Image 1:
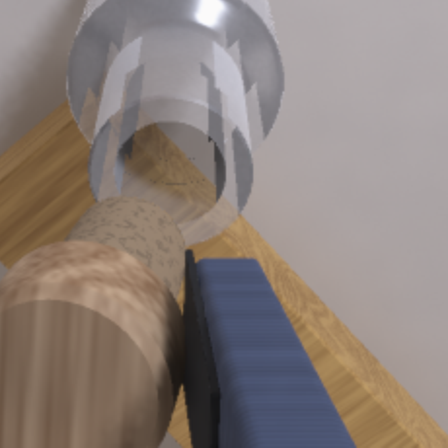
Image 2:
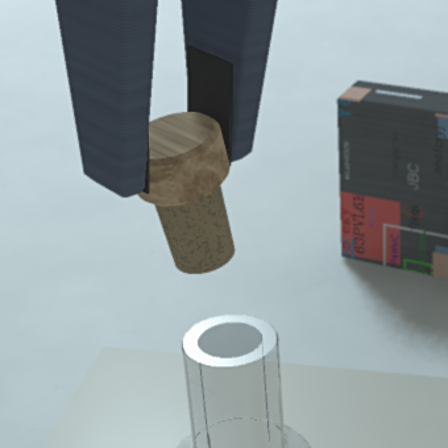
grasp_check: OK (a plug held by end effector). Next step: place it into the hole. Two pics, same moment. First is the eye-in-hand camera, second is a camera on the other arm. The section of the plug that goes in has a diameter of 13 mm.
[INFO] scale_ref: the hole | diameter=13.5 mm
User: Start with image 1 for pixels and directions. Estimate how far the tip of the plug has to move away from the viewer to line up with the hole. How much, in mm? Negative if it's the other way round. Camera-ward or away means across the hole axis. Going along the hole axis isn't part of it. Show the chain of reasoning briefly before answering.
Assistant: Image 1: tip at [128, 251], hole at [169, 173]
Image 2: tip at [204, 255], hole at [229, 339]
Let g be the gap along the axis, d the offset away from image 1's camera, and s the offset to the right in image 1
s ≈ -3.9 mm
In image 1 it looks 8.2 mm out along the axis: 0.41 g + 0.91 d + 0.03 s = 8.2
In image 2 it looks 16.8 mm out along the axis: 0.84 g - 0.46 d + 0.31 s = 16.8
Solving: g = 21.2 mm, d = -0.4 mm
Answer: 0.4
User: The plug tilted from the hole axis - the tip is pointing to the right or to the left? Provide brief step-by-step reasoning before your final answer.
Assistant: Tip at [128, 251]
20 mm back along its center line: [81, 348]
If it were straight, that would be at [116, 361]
The difference has a component of 35.9 px to the left
At about 11.54 px/mm, that's 35.9 / 11.54 = 3.1 mm
Its rear end leans asin(3.1 / 20) = 9° that way, so its tip points to the right
Answer: right
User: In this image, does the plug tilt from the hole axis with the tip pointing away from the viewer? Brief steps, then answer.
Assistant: Tip at [128, 251]
20 mm back along its center line: [81, 348]
If it were straight, that would be at [116, 361]
The difference has a component of 7.6 px toward the viewer
At about 10.19 px/mm, that's 7.6 / 10.19 = 0.7 mm
Its rear end leans asin(0.7 / 20) = 2° that way, so its tip points away from the viewer
Answer: yes
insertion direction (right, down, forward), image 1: [0.10, -0.25, 0.96]
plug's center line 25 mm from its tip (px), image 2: [173, 144]
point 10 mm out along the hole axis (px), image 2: [226, 298]
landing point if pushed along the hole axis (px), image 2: [213, 346]
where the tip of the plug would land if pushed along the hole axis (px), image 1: [138, 167]
